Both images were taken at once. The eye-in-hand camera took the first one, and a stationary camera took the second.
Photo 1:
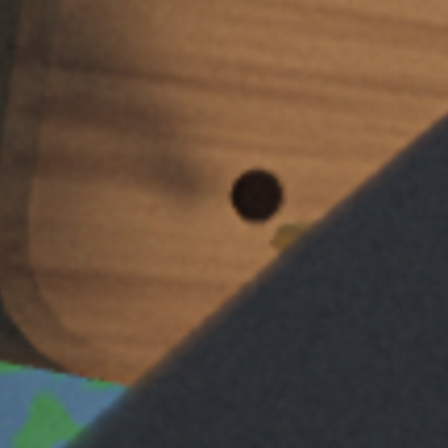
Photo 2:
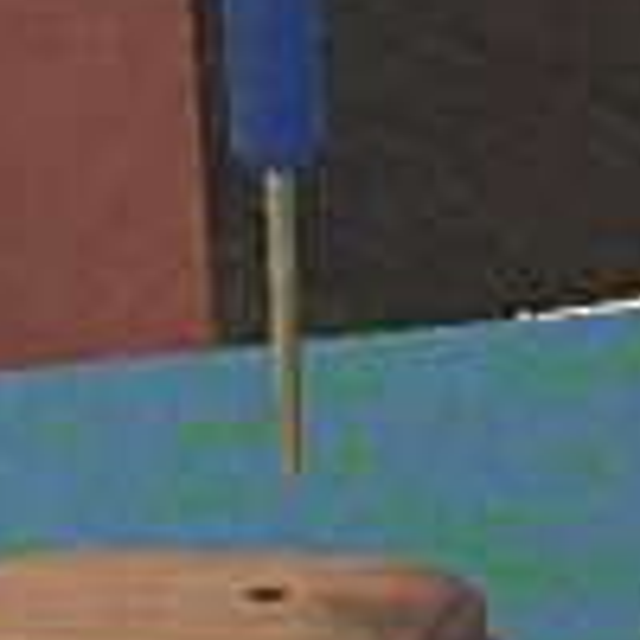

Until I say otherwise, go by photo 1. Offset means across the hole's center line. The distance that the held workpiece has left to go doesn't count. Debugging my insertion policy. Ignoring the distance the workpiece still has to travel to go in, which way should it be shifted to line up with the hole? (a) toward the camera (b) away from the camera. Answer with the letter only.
b
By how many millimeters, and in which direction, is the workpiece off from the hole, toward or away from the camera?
2.1 mm toward the camera
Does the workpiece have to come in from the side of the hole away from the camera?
No
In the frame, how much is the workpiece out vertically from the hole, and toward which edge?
2.9 mm, toward the bottom edge
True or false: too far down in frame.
True
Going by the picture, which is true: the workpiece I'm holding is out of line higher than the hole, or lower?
lower
